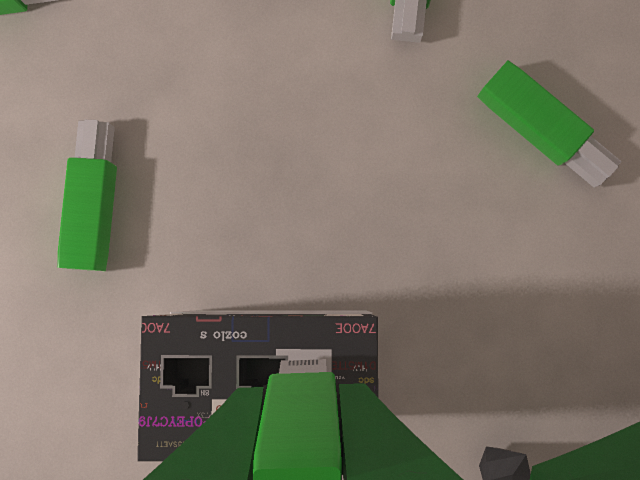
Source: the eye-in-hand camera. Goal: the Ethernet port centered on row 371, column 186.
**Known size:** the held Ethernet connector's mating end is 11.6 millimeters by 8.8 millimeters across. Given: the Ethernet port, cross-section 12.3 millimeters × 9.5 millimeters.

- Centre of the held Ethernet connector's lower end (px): (303, 371)
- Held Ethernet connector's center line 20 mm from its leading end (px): (302, 405)
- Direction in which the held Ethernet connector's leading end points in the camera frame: [-0.01, -0.17, 0.99]
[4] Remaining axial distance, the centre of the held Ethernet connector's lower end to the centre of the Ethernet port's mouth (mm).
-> Can't tell exactly from nearly end-on: probably 0 to 11 mm. A look from the side would help.
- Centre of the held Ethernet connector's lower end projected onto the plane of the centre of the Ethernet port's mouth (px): (304, 369)
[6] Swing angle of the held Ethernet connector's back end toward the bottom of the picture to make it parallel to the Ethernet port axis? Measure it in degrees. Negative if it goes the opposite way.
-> -15
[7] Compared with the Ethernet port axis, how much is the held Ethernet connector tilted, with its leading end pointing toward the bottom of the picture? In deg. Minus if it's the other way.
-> -15
